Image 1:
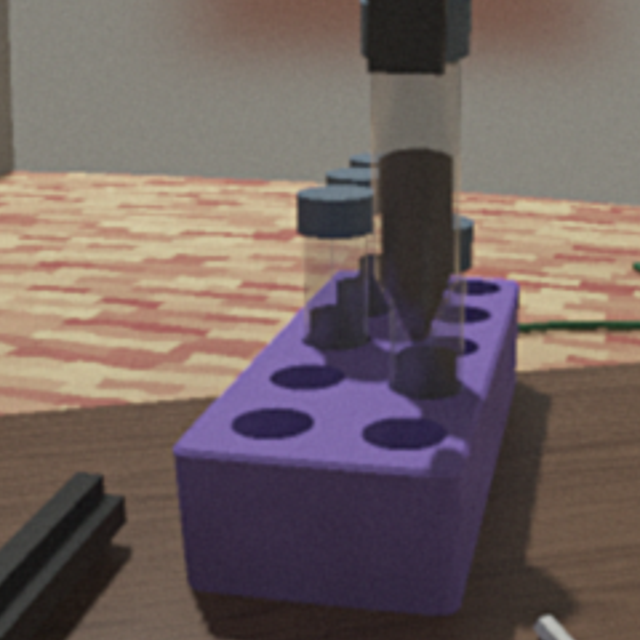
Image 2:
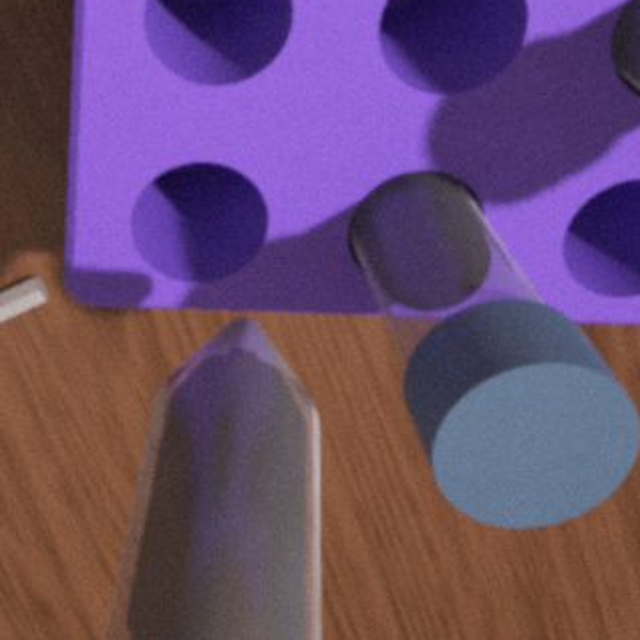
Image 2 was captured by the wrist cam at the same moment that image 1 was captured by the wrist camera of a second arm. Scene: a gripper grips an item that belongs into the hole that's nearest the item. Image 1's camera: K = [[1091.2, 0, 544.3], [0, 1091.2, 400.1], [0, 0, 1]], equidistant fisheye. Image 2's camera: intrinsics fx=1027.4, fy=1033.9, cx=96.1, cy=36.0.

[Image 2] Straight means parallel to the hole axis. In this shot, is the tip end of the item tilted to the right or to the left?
It's tilted to the right.

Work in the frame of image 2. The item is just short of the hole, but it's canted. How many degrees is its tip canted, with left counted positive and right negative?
-11.2°

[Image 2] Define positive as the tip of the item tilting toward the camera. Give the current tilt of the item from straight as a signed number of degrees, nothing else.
-2.7

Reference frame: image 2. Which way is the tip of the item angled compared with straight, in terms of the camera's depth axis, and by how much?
Away from the camera, 2.7°

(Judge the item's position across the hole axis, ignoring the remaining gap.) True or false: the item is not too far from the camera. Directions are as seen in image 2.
False

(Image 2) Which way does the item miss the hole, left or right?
right
